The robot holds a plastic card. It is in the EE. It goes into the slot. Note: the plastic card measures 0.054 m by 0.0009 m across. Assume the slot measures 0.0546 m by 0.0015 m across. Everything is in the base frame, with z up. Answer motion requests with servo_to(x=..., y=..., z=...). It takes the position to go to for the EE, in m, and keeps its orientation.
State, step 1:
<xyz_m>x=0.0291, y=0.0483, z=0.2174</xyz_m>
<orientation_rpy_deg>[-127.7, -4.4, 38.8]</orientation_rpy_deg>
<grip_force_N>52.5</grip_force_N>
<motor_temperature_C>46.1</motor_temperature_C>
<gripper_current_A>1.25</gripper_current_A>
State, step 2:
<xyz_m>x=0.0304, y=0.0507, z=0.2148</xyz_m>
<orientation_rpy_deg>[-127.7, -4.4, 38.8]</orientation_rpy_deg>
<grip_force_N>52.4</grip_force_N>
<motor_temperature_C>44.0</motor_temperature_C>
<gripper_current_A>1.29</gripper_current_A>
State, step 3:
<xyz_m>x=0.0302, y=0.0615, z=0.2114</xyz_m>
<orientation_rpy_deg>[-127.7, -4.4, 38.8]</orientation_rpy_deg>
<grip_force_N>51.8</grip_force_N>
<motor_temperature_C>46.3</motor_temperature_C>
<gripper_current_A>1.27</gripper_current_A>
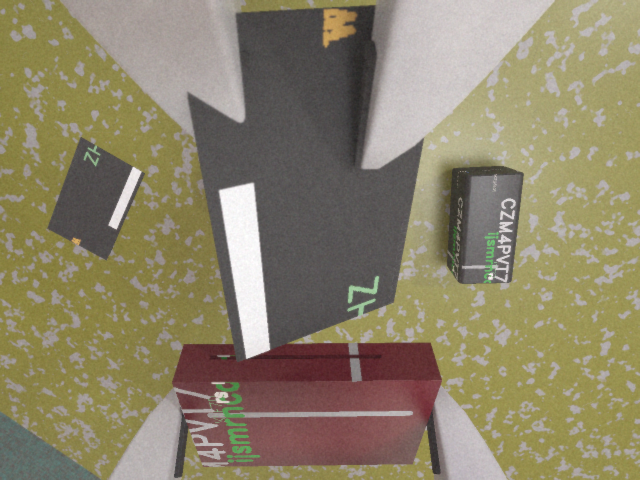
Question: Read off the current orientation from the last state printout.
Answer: [-127.7, -4.4, 38.8]

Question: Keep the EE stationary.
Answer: servo_to(x=0.0302, y=0.0615, z=0.2114)
